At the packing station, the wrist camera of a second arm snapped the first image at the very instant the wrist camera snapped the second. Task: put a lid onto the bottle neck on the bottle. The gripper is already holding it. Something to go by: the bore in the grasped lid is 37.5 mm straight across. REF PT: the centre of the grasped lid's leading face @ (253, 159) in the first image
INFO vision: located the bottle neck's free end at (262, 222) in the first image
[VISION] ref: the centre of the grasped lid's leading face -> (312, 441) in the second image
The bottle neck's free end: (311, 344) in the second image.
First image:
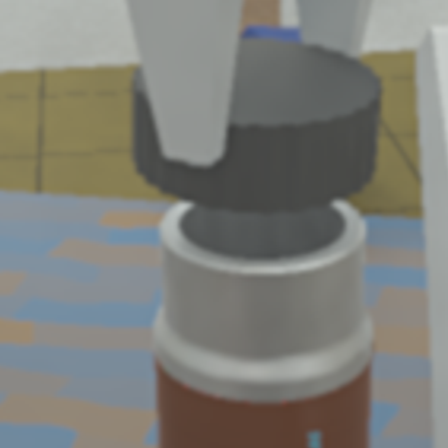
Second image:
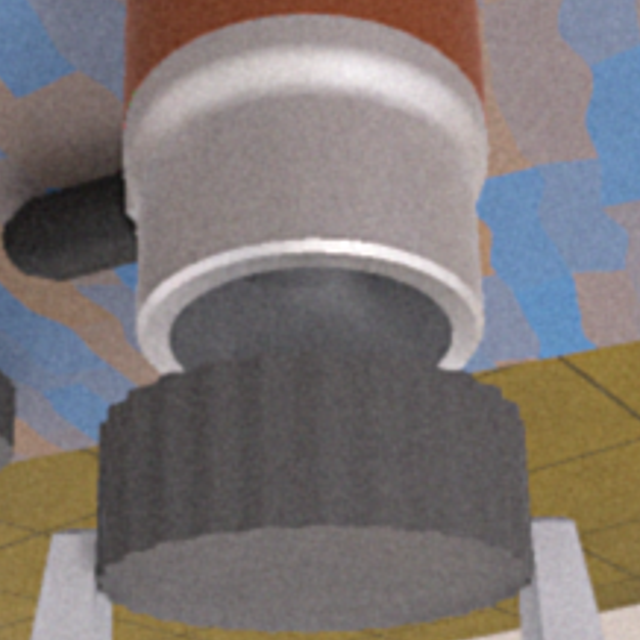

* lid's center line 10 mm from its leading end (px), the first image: (255, 106)
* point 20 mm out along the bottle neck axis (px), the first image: (261, 115)
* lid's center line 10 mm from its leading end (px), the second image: (314, 537)
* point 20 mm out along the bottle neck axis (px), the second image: (316, 526)
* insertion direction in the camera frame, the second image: [-0.03, -0.96, 0.29]
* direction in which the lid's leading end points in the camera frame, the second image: [-0.02, -0.97, 0.24]
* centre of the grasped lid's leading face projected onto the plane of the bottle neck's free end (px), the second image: (309, 337)
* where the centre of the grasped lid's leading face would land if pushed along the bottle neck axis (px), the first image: (254, 220)
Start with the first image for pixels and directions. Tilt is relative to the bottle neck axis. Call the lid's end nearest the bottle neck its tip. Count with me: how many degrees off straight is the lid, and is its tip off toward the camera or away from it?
2 degrees, away from the camera.
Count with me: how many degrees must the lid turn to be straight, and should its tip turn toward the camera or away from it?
2 degrees, toward the camera.
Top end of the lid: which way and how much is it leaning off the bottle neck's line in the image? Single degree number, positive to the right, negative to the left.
2°
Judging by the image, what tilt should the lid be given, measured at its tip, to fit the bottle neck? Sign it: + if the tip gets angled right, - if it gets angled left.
2°
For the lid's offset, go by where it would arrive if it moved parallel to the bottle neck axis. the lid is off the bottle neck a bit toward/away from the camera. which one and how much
away, 0.7 mm
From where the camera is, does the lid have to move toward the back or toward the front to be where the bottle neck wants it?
front
